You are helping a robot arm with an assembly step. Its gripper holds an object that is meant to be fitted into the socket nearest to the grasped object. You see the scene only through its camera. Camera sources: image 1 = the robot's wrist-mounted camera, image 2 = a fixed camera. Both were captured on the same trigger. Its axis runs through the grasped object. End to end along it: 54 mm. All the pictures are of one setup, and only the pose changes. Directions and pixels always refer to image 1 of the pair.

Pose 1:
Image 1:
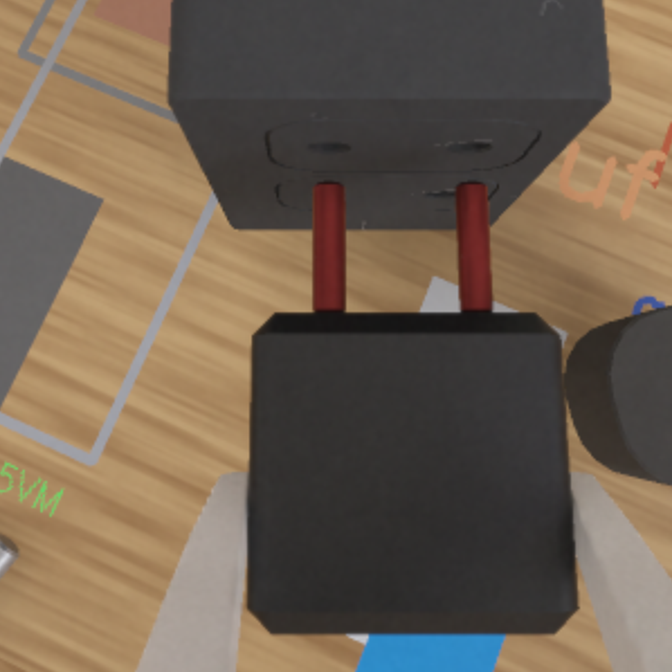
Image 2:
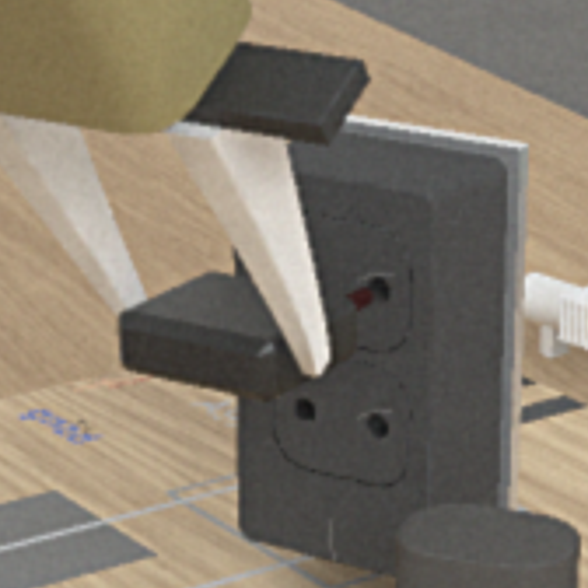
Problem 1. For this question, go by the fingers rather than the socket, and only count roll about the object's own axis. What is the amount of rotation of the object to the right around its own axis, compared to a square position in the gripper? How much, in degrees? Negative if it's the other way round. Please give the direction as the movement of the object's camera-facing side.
0
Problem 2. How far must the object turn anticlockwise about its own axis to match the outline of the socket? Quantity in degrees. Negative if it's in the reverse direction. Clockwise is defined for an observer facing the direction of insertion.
0
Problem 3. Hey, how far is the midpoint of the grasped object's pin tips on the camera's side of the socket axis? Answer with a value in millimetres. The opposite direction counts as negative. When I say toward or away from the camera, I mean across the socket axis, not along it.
0.0
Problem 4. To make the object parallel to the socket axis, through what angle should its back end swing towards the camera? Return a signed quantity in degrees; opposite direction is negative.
0
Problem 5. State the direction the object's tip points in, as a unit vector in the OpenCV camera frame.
[0.00, -0.96, 0.29]
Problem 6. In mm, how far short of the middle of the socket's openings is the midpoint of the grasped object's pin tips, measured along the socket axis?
4.9 mm

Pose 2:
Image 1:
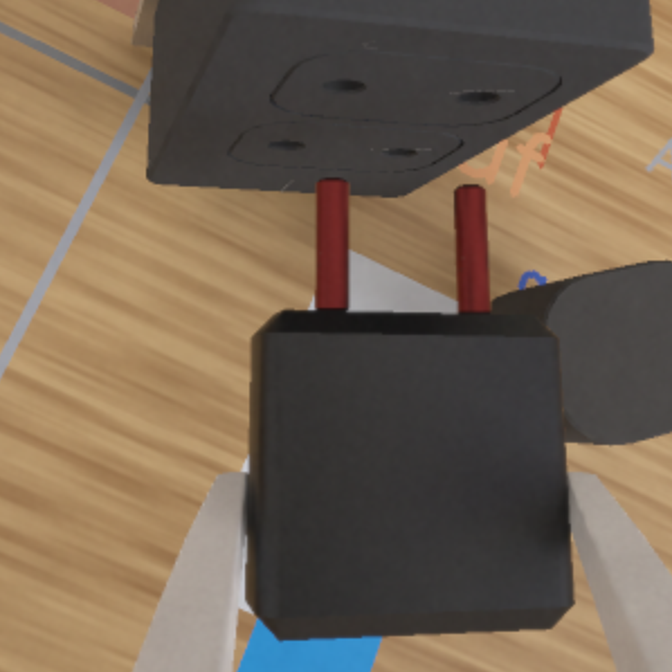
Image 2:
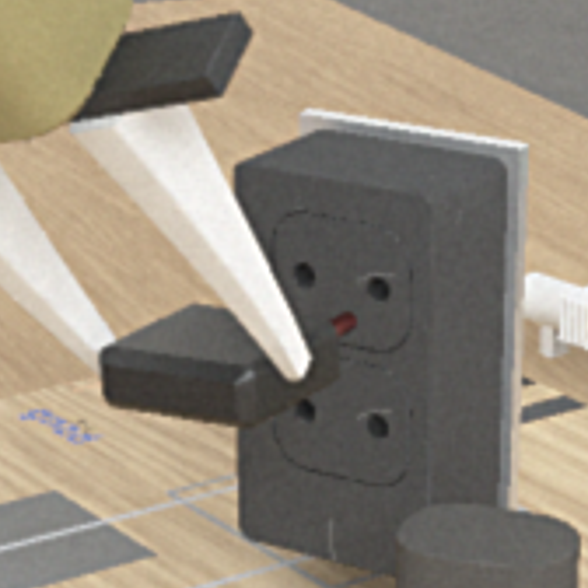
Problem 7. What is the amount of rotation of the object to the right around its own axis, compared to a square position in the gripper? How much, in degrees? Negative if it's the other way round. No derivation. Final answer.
12
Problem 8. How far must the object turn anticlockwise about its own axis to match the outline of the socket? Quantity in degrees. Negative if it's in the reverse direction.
-4
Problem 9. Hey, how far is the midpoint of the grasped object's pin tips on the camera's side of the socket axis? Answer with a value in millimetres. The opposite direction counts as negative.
-3.9
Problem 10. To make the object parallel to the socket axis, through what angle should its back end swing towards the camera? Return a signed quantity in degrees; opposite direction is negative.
1
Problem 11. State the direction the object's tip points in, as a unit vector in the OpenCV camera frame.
[0.01, -0.96, 0.28]
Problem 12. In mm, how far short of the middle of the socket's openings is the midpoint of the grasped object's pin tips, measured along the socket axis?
11.4 mm

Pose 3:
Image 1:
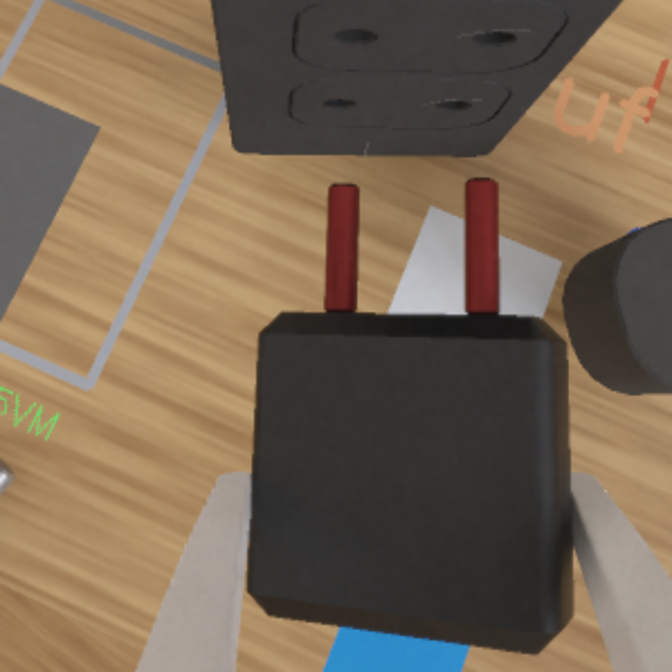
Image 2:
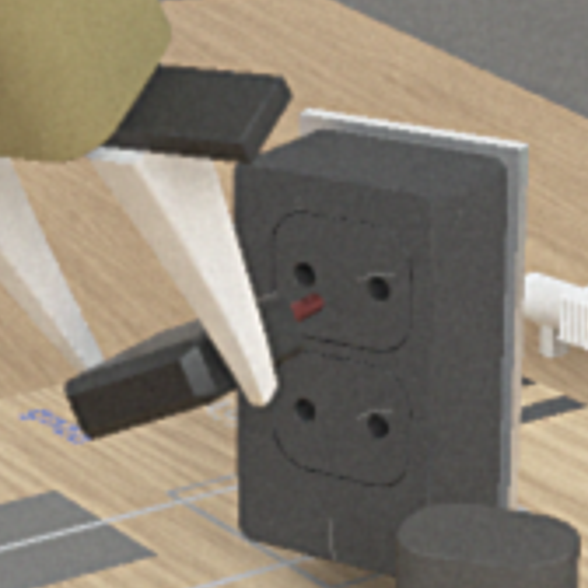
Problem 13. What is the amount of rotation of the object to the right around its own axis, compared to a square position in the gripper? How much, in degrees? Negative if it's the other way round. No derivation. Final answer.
-23
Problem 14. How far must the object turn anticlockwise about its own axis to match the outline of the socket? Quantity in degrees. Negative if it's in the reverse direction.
-26
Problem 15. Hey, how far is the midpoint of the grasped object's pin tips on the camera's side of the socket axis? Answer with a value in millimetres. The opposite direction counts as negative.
-1.3
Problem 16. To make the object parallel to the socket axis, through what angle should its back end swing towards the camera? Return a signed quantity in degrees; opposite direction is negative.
2
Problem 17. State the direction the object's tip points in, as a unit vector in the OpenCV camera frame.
[0.03, -0.97, 0.24]
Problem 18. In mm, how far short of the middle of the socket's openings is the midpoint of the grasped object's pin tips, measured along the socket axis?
19.7 mm

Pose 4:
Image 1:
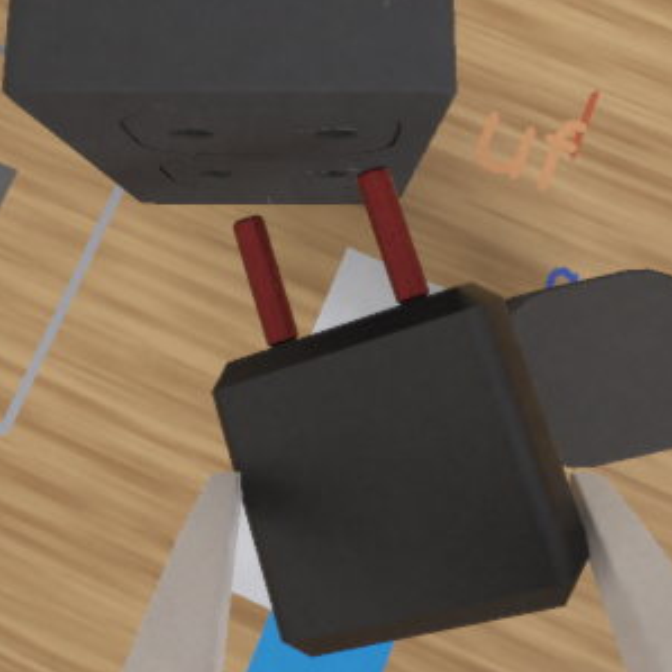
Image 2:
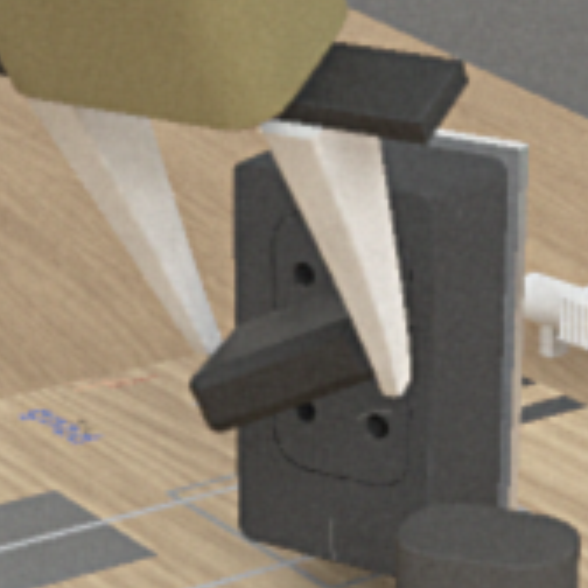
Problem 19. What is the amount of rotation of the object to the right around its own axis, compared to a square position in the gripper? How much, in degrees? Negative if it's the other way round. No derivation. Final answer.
-25
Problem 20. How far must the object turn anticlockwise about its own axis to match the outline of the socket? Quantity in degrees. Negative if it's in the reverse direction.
-25
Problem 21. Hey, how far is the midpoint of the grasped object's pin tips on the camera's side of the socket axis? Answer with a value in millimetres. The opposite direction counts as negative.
-0.1
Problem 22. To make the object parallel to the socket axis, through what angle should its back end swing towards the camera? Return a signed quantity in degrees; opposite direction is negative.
-1
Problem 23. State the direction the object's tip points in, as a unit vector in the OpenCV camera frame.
[-0.30, -0.93, 0.22]
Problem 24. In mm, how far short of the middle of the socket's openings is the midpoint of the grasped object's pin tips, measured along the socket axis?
8.1 mm
